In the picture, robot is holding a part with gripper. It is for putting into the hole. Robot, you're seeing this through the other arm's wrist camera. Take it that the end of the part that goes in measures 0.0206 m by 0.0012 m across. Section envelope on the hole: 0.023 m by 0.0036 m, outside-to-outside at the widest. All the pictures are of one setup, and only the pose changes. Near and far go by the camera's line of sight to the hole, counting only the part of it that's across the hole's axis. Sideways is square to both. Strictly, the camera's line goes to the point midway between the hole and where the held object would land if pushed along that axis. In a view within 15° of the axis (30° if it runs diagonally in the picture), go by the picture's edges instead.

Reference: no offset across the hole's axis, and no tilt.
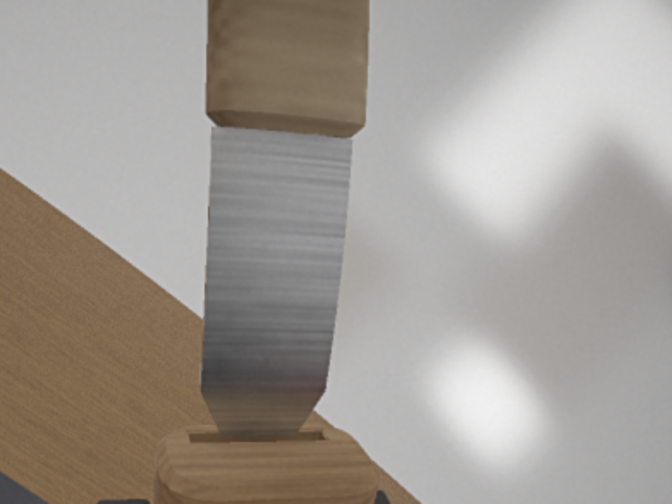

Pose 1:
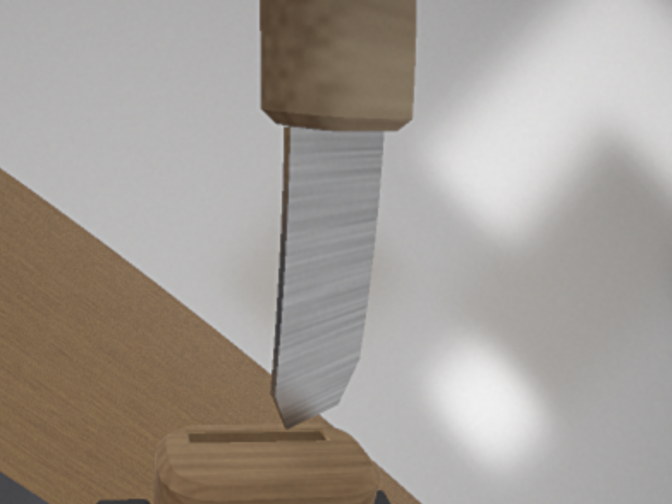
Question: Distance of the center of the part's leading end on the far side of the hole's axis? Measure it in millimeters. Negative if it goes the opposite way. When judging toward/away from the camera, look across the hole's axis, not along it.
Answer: 5.8
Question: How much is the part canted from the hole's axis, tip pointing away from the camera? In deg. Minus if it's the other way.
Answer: 8
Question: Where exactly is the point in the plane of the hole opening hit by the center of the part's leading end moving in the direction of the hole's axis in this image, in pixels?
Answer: [310, 427]

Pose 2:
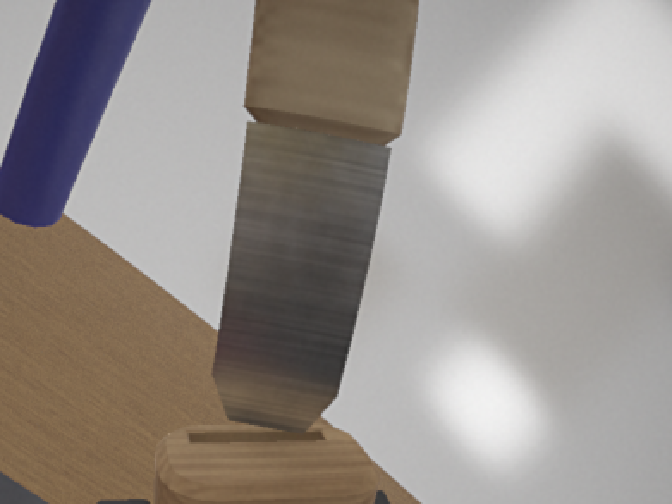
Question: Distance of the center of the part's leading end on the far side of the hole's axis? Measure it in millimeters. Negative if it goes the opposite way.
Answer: 2.2
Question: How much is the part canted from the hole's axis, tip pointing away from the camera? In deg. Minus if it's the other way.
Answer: 3
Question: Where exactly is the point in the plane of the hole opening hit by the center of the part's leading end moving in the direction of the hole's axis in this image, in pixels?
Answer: [265, 430]

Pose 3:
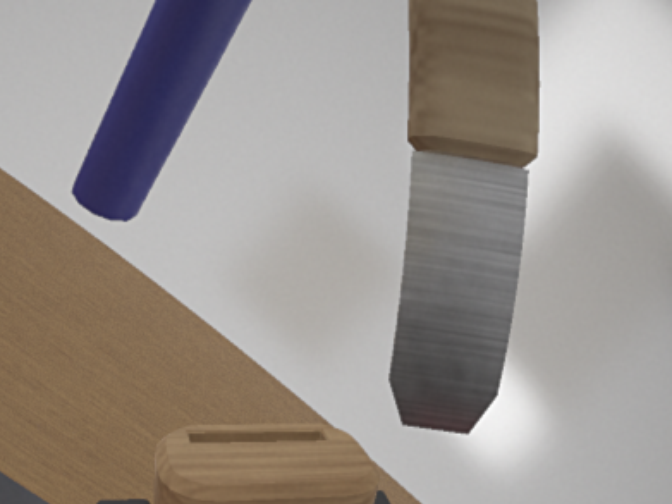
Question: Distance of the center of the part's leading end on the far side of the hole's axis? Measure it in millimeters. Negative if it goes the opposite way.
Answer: 14.9
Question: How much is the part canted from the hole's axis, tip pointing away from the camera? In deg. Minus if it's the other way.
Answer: -4
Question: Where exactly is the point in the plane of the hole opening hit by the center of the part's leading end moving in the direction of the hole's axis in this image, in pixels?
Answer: [434, 432]

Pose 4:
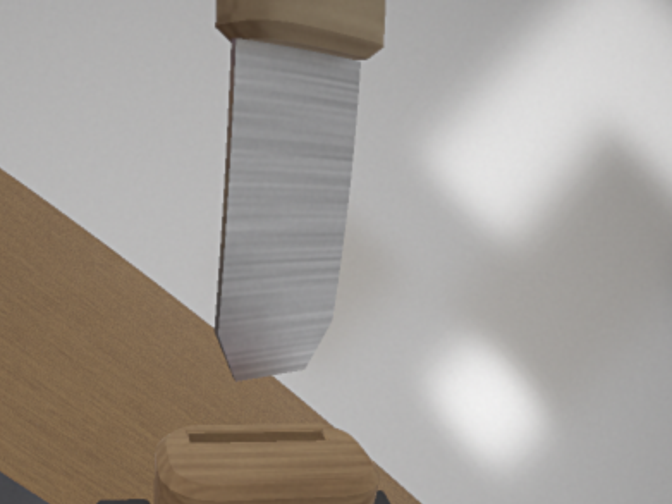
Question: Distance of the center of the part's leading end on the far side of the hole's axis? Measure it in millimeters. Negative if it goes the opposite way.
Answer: -2.0
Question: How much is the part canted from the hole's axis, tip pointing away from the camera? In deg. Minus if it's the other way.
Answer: 4
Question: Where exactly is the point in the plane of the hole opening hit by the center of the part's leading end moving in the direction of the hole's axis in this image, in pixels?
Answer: [262, 441]

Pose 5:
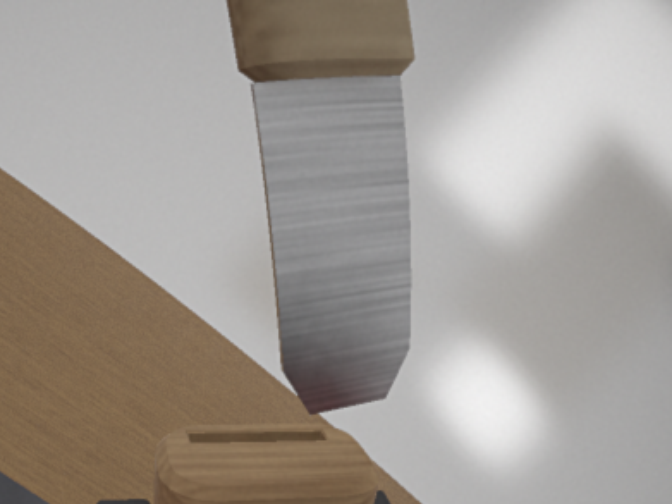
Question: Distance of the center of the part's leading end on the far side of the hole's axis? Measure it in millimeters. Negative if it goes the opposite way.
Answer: -2.0
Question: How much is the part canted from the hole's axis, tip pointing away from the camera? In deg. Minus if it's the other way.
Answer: 7
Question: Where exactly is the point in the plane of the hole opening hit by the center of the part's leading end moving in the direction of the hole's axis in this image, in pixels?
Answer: [339, 453]
